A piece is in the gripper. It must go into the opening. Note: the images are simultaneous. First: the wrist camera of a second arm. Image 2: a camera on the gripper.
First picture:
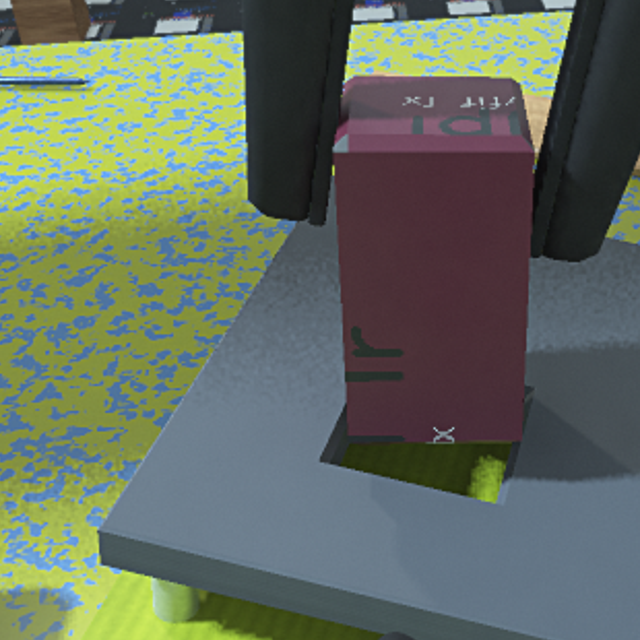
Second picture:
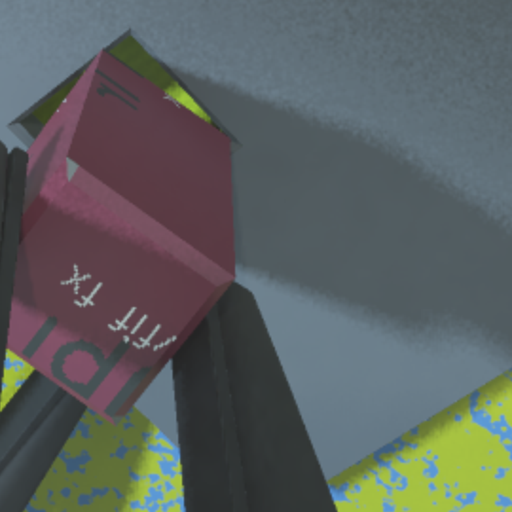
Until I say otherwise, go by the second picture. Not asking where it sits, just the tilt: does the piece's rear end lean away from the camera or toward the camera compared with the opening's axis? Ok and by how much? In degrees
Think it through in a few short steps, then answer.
If it were straight, the piece would be seen about 31° from end-on
It's seen about 22° from end-on
Its rear end leans 31 - 22 = 9° toward the camera, so its tip points away from the camera
=> 9 degrees toward
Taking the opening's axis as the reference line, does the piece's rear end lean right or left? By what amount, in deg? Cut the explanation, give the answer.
2 degrees left
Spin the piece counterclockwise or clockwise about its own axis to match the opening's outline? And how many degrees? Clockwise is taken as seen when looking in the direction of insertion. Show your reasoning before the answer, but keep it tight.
Across its tip, its midline runs from [68, 109] to [176, 186]
Matched to the opening, that would run from [78, 98] to [165, 197]
So it's rolled about 14° counterclockwise
=> 14 degrees clockwise
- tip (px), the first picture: [434, 401]
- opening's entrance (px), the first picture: [433, 422]
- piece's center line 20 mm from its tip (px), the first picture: [434, 245]
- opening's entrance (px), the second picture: [124, 135]
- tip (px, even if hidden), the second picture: [122, 148]
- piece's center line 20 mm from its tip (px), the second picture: [106, 222]
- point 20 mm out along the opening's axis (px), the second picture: [113, 232]
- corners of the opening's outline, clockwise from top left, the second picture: [17, 126], [130, 37], [232, 145], [118, 228]
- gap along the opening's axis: 3.2 mm
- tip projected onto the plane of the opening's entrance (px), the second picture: [123, 134]
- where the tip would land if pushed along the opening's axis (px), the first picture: [432, 421]
